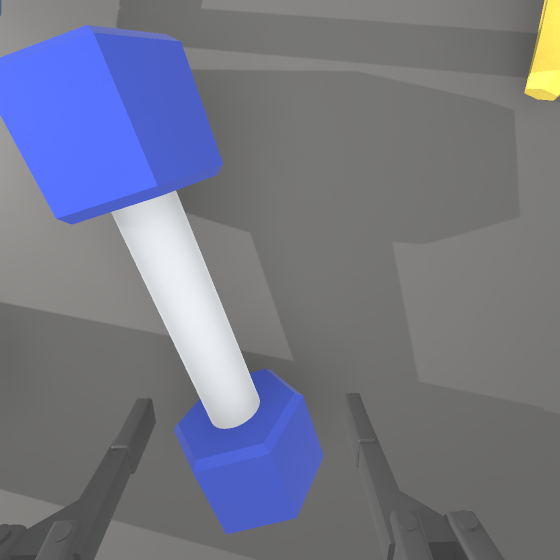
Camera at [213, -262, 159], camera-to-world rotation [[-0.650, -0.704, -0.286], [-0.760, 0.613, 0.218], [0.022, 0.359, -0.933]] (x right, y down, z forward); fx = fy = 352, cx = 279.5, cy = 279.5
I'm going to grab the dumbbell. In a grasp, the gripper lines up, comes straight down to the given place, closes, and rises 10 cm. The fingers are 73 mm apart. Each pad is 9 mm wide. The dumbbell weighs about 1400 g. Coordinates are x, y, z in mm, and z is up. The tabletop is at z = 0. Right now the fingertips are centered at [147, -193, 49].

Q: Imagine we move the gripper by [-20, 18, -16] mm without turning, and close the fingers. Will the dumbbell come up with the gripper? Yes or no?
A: No

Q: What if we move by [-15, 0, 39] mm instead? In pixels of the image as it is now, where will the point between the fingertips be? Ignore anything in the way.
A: [276, 530]

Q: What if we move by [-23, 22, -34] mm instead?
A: [251, 411]

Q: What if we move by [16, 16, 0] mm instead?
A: [190, 404]

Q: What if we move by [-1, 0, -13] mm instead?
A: [252, 387]

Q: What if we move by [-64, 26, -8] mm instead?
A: [299, 504]

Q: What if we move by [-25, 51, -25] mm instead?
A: [210, 457]
